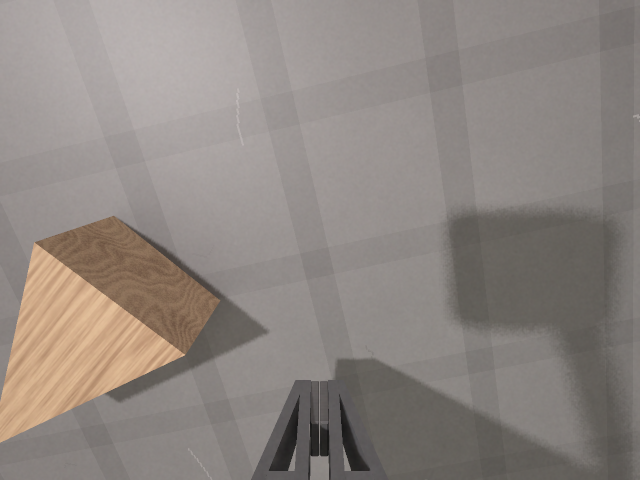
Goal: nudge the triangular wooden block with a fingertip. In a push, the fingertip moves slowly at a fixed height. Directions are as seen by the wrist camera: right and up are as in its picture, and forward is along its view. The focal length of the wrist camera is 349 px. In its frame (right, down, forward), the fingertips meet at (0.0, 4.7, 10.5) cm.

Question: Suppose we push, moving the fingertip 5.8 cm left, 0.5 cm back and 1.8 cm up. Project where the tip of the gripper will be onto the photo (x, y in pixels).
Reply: (117, 340)

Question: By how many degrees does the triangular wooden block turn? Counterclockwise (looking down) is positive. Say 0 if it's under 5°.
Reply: 23
